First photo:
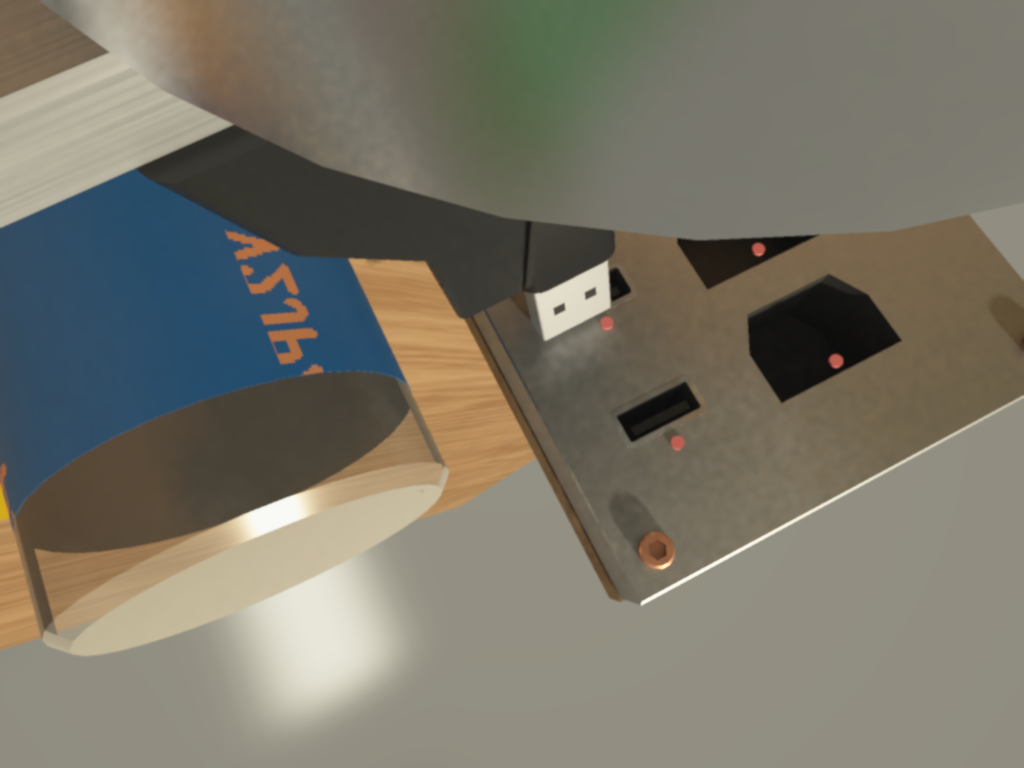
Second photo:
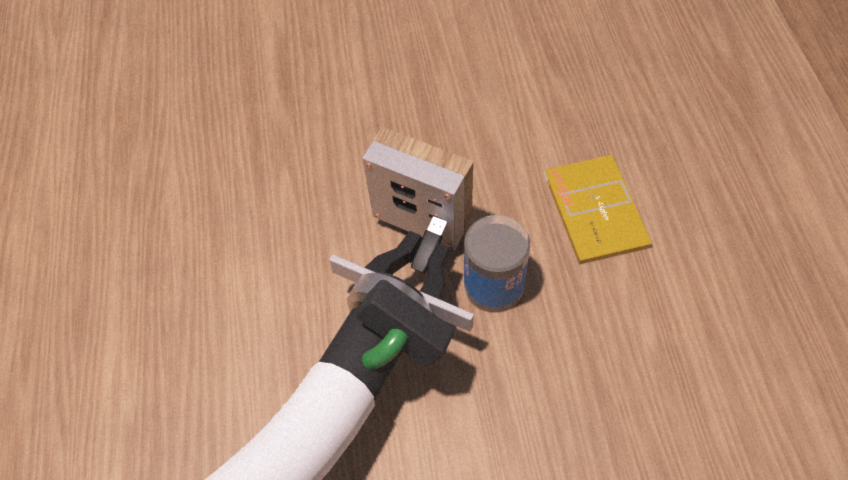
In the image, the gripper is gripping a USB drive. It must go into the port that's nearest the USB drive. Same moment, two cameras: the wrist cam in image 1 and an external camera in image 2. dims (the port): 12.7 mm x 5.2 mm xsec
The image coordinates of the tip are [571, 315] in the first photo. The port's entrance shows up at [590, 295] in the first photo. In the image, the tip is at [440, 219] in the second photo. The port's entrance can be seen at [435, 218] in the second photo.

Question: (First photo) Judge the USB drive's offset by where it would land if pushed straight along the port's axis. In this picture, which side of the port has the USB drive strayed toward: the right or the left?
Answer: It has strayed toward the left.

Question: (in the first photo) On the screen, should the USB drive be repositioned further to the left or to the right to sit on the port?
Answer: It should be repositioned further to the right.

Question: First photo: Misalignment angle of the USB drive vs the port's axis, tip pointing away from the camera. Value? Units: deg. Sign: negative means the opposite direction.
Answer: -14.5

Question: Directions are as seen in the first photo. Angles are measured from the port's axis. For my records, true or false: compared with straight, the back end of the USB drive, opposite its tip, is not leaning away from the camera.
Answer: False

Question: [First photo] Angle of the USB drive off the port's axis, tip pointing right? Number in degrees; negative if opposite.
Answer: 12.1

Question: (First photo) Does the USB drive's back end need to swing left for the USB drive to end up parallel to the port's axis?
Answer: no

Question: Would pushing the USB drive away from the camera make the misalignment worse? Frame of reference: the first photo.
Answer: No

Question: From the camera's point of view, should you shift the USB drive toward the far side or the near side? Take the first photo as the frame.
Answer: The far side
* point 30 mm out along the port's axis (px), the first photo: [615, 185]
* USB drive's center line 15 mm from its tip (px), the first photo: [561, 247]
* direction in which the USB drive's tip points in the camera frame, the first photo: [0.18, 0.54, 0.82]
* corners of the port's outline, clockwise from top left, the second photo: [428, 213], [443, 219], [443, 222], [428, 217]
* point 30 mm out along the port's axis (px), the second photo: [418, 247]
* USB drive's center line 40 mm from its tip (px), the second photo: [420, 265]
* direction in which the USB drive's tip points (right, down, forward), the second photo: [0.41, -0.90, 0.13]
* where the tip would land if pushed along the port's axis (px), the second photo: [440, 218]
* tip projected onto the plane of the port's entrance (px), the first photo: [570, 317]

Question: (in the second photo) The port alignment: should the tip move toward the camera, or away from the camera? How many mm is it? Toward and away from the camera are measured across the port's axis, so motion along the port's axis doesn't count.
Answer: away, 3 mm

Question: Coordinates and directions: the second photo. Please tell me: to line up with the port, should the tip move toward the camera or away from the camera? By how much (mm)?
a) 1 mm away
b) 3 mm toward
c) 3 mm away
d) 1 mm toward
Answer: c

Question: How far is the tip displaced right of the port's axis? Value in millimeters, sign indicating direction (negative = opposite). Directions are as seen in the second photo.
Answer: 4

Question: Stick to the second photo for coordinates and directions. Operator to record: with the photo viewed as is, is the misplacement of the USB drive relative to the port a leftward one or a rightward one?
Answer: Rightward
